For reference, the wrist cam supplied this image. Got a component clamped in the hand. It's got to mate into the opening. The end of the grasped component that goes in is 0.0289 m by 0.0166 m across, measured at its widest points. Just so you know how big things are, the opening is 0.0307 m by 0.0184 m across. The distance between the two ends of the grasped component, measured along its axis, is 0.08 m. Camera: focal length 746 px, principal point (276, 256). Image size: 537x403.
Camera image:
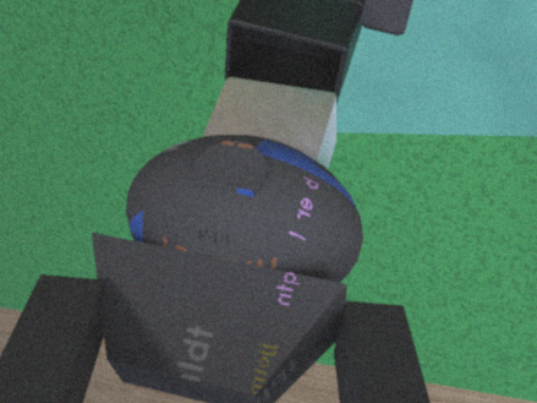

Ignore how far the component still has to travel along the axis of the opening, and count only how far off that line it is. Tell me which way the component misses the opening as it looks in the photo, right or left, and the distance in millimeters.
Right, 4 millimeters

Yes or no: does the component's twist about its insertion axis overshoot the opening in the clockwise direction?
No

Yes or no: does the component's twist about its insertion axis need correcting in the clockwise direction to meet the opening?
Yes

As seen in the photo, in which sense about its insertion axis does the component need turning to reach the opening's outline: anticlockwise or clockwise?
clockwise

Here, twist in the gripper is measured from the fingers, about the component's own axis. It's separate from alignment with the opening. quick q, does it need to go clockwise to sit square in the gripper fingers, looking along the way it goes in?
yes

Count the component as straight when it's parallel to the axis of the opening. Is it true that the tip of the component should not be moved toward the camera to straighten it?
Yes

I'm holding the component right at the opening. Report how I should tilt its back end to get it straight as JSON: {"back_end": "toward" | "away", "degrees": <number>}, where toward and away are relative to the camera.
{"back_end": "toward", "degrees": 10}

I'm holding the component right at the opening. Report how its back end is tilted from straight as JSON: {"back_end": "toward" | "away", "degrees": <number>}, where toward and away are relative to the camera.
{"back_end": "away", "degrees": 10}
